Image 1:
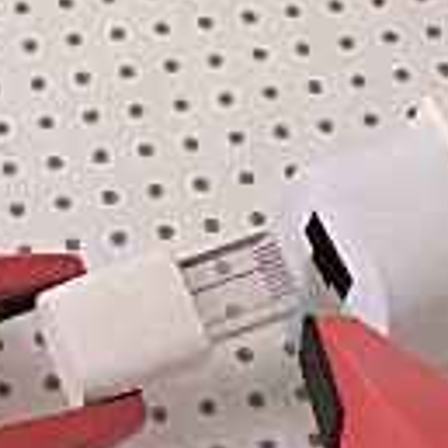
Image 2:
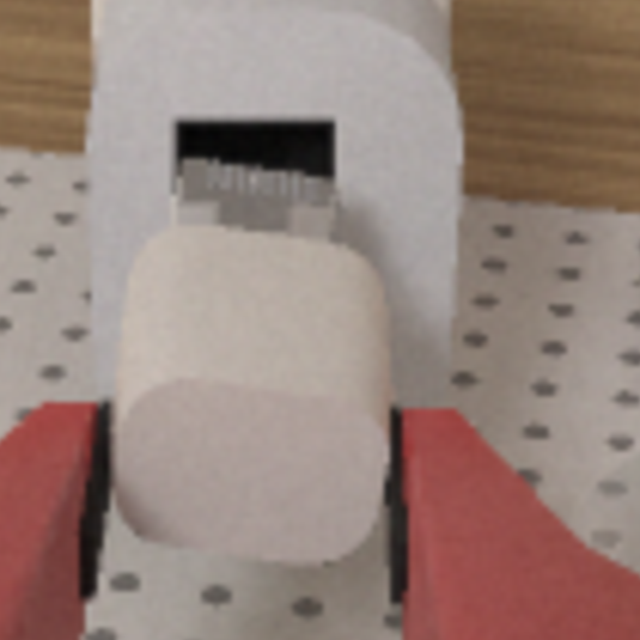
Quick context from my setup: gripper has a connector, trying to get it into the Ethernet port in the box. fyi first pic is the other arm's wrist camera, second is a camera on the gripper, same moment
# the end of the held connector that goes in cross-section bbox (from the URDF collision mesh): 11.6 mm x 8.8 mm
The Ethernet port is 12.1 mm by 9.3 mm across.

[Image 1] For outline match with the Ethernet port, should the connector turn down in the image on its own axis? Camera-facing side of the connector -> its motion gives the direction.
No
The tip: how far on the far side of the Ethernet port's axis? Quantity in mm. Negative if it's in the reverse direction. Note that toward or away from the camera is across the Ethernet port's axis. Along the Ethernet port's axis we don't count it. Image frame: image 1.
0
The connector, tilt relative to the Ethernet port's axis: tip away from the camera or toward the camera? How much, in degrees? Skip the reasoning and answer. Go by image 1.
Toward, 1 degree
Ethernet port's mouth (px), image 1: (328, 256)
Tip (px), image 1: (282, 272)
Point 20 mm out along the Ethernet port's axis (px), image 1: (199, 303)
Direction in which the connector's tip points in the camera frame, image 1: [0.93, -0.33, 0.15]
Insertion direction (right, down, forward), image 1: [0.93, -0.33, 0.17]
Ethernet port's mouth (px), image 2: (253, 163)
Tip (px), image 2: (254, 207)
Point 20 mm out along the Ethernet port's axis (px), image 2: (255, 294)
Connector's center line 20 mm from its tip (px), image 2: (251, 352)
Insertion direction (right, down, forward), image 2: [0.00, -0.53, 0.85]
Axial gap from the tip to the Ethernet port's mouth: 7 mm
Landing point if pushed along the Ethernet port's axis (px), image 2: (253, 163)
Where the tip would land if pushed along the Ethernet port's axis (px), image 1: (328, 256)
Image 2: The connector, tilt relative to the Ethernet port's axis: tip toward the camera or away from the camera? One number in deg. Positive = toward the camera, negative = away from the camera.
1
